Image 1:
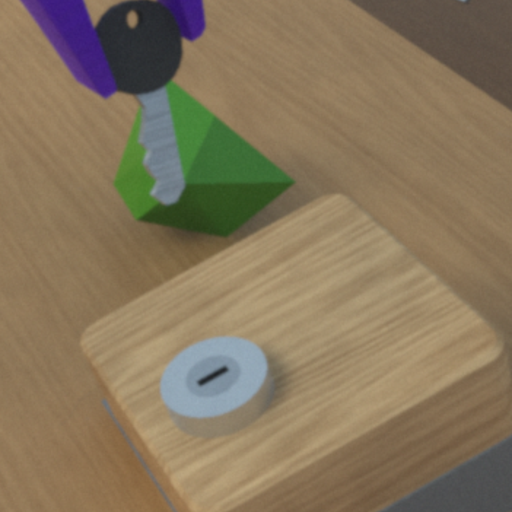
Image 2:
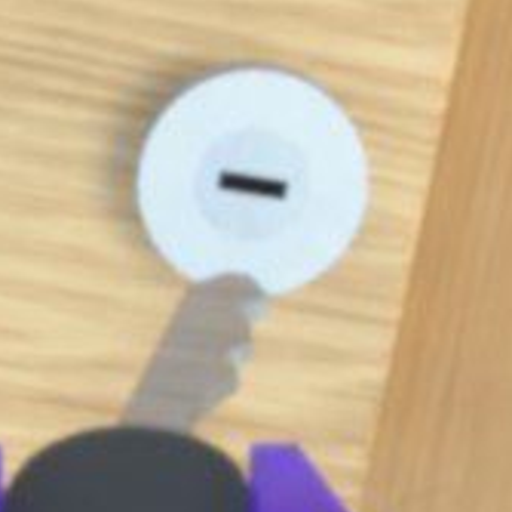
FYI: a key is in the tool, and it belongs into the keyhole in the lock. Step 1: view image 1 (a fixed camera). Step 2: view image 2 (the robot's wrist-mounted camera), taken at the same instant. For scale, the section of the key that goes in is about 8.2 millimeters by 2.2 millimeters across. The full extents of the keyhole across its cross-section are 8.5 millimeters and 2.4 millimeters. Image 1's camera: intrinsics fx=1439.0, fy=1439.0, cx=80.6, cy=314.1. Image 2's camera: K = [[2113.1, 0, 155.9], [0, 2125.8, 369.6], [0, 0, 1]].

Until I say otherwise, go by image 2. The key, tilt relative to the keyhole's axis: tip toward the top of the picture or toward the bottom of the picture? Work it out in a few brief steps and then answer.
Tip at [238, 282]
30 mm back along its center line: [144, 477]
If it were straight, that would be at [252, 388]
The difference has a component of 100.2 px toward the bottom of the picture
At about 11.4 px/mm, that's 100.2 / 11.4 = 8.8 mm
Its rear end leans asin(8.8 / 30) = 17° that way, so its tip points toward the top of the picture
So: Up

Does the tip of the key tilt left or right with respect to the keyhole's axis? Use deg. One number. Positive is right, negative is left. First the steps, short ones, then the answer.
Tip at [238, 282]
30 mm back along its center line: [144, 477]
If it were straight, that would be at [252, 388]
The difference has a component of 106.8 px left
At about 12.1 px/mm, that's 106.8 / 12.1 = 8.8 mm
Its rear end leans asin(8.8 / 30) = 17° that way, so its tip points right
So: 17

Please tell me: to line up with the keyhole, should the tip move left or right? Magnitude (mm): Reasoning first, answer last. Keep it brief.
Tip at [238, 282], keyhole at [252, 185]
Gap along the axis ≈ 57.0 mm
Pushed straight in, it lands at [221, 146]
Its miss has a component of 31.8 px left
Scale that way ≈ 8.29 px/mm
Offset = 31.8 / 8.29 = 3.8 mm
So: 3.8 mm right

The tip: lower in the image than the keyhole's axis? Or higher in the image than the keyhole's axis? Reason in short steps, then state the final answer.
Tip at [238, 282], keyhole at [252, 185]
Gap along the axis ≈ 57.0 mm
Pushed straight in, it lands at [221, 146]
Its miss has a component of 39.2 px toward the top of the picture
Scale that way ≈ 8.15 px/mm
Offset = 39.2 / 8.15 = 4.8 mm
So: Higher

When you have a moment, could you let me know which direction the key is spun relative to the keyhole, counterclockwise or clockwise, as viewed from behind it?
Counterclockwise

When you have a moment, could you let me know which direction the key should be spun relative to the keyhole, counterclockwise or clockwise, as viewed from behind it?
Clockwise
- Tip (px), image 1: [169, 202]
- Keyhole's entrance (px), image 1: [212, 376]
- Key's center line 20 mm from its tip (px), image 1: [151, 115]
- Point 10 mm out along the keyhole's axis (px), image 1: [201, 348]
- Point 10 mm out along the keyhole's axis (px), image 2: [256, 206]
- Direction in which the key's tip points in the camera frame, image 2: [0.29, -0.57, 0.77]
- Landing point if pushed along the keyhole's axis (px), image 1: [236, 376]

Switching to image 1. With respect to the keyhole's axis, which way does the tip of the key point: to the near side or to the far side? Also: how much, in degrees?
23 deg to the near side

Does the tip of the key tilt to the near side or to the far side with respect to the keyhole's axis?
Near side

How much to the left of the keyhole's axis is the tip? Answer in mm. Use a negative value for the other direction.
-5.3

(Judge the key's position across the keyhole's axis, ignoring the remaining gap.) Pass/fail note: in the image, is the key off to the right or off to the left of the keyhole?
Off to the right
